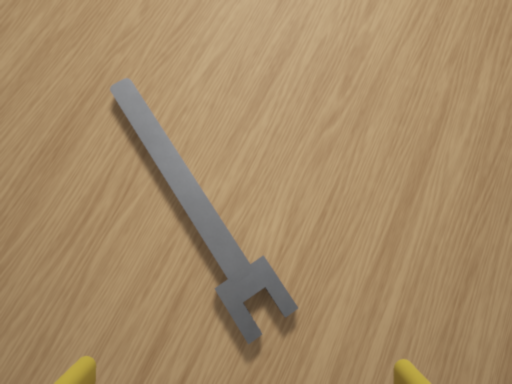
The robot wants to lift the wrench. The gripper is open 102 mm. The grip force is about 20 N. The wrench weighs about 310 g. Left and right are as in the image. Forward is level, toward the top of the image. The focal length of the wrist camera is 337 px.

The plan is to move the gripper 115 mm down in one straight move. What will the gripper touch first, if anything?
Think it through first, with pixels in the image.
Path of the gripper's tip: (246, 372) to (246, 331)
Height above the table: 102 mm to -13 mm
After 102 mm, a finger hits the table at (160, 340).
Answer: The table

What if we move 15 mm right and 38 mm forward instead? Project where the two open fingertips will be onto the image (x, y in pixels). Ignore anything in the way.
(149, 258) and (419, 262)

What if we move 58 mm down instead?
(146, 344) and (345, 346)

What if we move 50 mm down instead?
(141, 346) and (350, 348)
